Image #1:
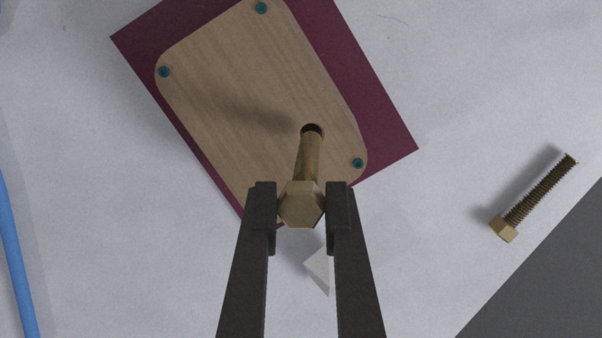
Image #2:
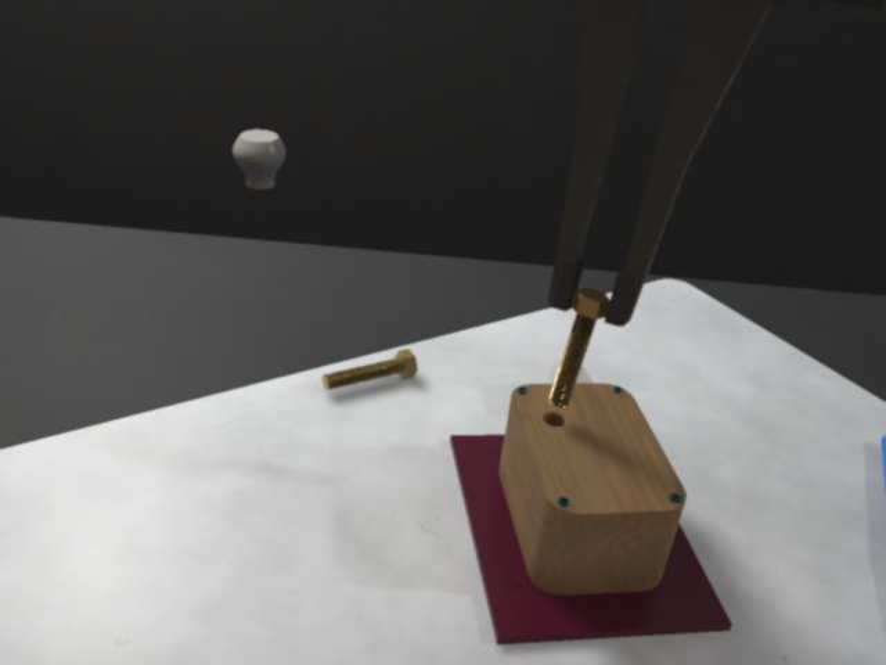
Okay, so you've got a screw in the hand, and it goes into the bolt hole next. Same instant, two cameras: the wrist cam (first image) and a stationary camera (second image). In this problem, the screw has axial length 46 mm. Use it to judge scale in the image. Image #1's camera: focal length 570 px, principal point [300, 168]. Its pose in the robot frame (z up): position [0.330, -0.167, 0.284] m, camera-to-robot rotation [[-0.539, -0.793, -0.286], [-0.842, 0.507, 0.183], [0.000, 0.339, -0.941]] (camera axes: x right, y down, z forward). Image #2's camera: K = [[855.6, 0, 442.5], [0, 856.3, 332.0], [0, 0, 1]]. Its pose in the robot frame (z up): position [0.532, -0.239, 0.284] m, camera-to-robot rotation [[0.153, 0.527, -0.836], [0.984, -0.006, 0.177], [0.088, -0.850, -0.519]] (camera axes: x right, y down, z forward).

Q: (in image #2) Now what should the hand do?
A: Swing the screw's back end 6 degrees left and 7 degrees towards the camera, pivoting on its leading end. Then push it straight in.
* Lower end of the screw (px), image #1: [311, 141]
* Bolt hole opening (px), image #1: [311, 134]
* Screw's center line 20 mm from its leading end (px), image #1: [306, 167]
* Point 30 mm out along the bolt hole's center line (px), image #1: [312, 162]
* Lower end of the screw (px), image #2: [558, 403]
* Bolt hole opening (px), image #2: [554, 419]
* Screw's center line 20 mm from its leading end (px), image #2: [573, 357]
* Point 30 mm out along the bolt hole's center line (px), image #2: [567, 354]
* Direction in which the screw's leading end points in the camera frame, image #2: [-0.22, 0.88, 0.42]
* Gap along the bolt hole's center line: 8 mm
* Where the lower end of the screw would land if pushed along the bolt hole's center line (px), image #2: [555, 419]
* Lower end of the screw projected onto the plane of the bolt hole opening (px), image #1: [310, 134]

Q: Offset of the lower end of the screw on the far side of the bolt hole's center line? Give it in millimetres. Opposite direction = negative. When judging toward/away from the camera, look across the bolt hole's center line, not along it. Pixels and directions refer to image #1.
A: 0
